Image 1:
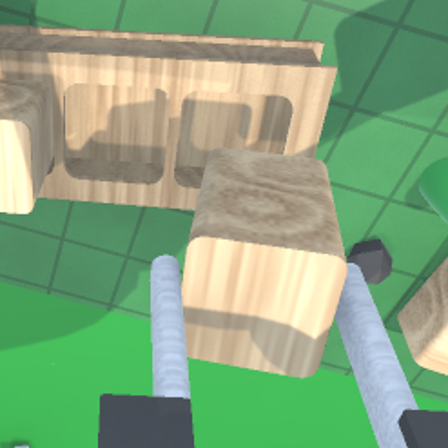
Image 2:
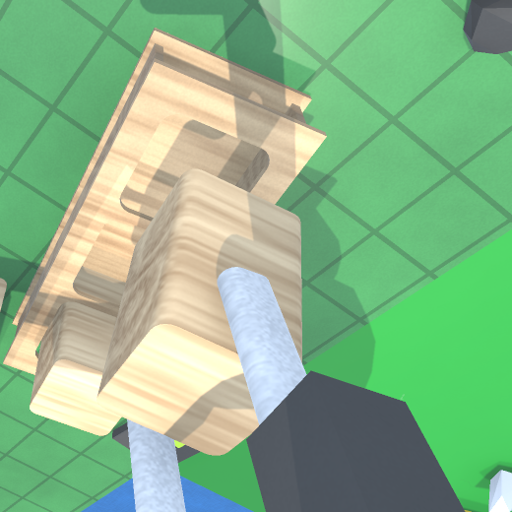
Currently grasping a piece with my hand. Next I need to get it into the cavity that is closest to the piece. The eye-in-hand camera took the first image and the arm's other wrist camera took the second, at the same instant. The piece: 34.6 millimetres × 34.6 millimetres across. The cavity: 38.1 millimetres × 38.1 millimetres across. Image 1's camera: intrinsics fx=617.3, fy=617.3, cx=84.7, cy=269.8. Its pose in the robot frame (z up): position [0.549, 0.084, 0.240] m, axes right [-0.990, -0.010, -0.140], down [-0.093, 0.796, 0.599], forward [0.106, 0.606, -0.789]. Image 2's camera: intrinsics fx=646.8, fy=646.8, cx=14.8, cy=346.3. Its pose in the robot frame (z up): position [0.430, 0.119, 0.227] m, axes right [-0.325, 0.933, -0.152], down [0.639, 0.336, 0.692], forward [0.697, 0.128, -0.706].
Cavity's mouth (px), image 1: (230, 144)
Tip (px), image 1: (257, 205)
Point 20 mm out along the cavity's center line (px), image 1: (233, 170)
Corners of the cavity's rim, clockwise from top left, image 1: (183, 89), (296, 96), (274, 194), (172, 186)
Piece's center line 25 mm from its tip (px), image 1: (256, 244)
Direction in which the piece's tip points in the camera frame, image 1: [0.25, -0.51, 0.83]
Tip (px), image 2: (212, 237)
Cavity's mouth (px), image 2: (191, 182)
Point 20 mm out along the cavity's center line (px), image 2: (194, 215)
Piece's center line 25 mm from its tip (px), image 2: (204, 298)
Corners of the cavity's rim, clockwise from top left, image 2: (167, 108), (277, 154), (212, 245), (114, 206)
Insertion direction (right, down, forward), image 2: [0.15, -0.69, 0.71]
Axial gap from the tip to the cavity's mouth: 40 mm
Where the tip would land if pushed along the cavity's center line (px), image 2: (204, 166)
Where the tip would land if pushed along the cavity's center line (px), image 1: (248, 148)
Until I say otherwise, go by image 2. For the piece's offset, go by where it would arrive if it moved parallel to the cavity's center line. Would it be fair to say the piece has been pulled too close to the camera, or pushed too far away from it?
pulled
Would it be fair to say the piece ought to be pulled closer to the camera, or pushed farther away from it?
pushed
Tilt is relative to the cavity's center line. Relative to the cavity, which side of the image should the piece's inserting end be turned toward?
Left
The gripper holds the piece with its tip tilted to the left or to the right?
The tip is tilted to the right.
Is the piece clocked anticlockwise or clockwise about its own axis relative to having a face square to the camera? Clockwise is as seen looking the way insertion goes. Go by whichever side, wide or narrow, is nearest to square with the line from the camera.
Clockwise
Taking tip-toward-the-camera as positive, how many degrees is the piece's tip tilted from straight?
2 degrees
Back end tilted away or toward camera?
away
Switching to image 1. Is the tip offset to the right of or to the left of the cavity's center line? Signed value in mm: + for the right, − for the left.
6
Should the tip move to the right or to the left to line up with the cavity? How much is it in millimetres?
6 mm left
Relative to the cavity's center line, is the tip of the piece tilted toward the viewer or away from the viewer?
Away
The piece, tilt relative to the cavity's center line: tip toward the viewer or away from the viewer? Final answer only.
Away
